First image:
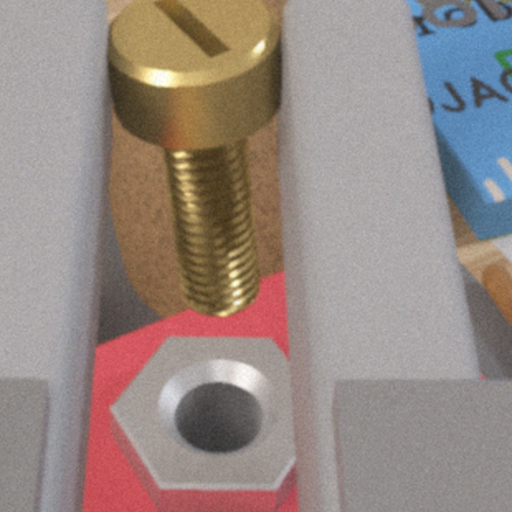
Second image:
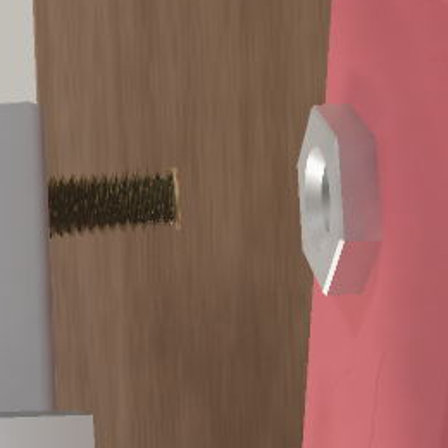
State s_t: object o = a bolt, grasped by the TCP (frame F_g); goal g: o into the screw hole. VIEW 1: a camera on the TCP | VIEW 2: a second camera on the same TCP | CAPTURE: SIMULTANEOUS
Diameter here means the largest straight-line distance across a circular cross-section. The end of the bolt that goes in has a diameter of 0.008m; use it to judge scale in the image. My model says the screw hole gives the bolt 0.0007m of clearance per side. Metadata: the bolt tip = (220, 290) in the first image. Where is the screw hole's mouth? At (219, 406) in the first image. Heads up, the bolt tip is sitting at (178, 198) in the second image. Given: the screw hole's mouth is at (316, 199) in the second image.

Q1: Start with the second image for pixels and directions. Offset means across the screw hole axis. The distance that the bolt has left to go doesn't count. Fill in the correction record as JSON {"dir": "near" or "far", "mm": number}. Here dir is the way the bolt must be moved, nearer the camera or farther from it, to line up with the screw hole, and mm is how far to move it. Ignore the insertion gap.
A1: {"dir": "near", "mm": 0.7}
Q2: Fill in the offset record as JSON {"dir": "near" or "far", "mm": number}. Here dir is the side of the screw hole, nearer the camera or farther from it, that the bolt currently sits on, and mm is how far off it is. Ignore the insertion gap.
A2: {"dir": "far", "mm": 0.7}
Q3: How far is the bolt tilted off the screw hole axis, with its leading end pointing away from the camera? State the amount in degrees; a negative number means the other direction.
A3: -5
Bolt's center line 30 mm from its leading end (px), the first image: (192, 39)
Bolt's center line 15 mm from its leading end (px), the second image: (56, 206)
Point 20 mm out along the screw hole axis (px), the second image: (148, 206)
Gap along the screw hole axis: 16.3 mm
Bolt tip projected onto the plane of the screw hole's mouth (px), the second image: (315, 192)
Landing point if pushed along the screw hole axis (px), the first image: (218, 398)
